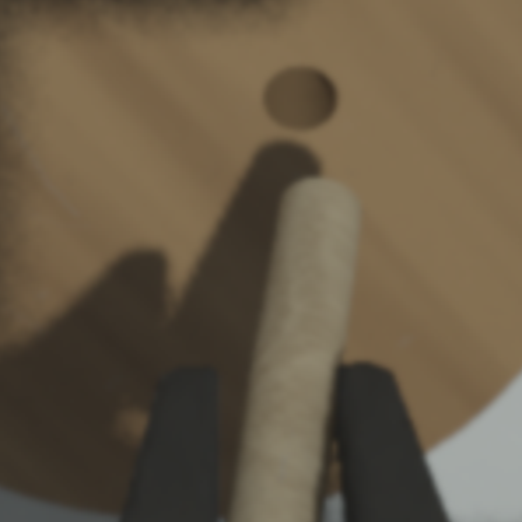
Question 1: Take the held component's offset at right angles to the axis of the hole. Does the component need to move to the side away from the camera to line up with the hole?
Yes

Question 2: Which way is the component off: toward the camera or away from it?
Toward the camera, 1 mm.

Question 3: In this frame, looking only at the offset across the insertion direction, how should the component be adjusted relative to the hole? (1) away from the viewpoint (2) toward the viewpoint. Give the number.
1

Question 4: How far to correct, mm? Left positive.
2 mm

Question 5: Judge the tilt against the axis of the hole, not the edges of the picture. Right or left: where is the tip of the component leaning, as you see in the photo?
right

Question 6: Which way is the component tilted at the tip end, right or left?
Right

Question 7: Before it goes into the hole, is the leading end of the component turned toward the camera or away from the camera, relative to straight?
toward

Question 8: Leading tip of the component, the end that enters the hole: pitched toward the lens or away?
Toward the lens

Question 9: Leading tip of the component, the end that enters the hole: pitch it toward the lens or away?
Away
